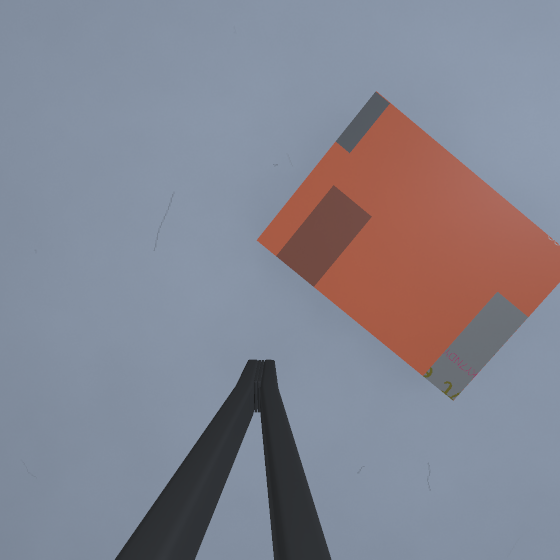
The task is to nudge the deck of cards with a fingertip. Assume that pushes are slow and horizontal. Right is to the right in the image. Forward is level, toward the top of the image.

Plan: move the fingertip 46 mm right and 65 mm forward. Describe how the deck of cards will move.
It slides, and turns clockwise by about 35° (seen from above).

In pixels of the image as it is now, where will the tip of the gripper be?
(380, 208)

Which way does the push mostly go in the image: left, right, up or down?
up
